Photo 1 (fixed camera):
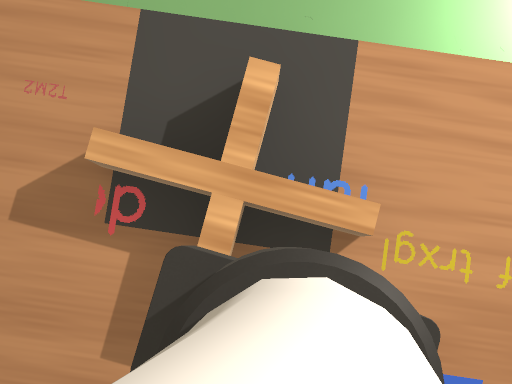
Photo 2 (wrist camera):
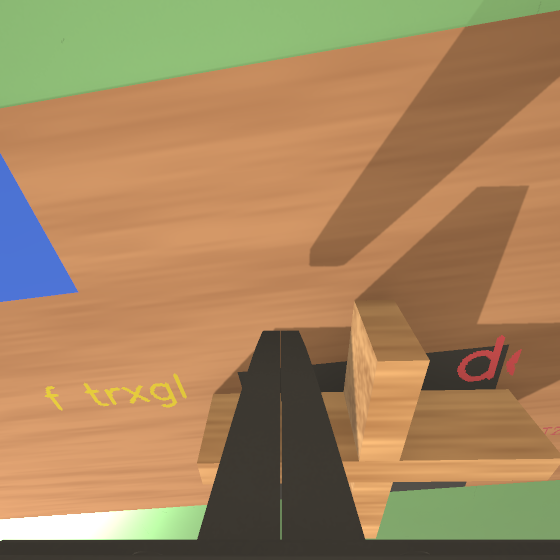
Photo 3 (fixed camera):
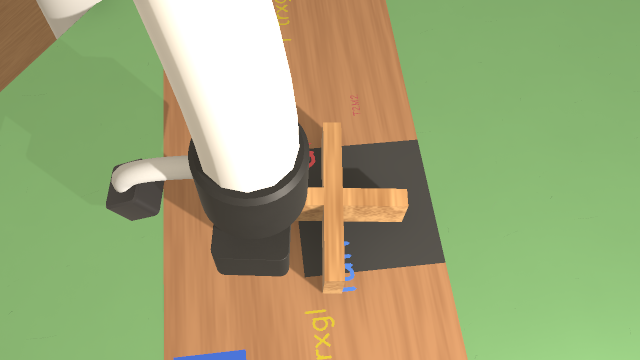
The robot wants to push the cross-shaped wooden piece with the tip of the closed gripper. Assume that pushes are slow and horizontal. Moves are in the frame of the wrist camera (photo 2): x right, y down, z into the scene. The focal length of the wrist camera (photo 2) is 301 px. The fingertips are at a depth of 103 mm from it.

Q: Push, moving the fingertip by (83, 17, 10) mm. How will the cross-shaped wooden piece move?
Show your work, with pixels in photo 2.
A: The push goes from (280, 335) to (502, 376).
In photo 2, it goes mostly right.
The center of mass is at (366, 433).
The push's line passes above the center of mass.
Pushing right, above the center of mass, turns it clockwise.
Answer: It slides, and turns clockwise by about 45° (seen from above).

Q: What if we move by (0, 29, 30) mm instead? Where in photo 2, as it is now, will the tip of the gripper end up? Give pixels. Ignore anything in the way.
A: (280, 388)

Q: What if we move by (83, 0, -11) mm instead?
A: (550, 342)

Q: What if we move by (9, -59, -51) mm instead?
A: (335, 47)

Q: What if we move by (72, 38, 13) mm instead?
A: (466, 427)

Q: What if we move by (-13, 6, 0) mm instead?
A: (244, 354)
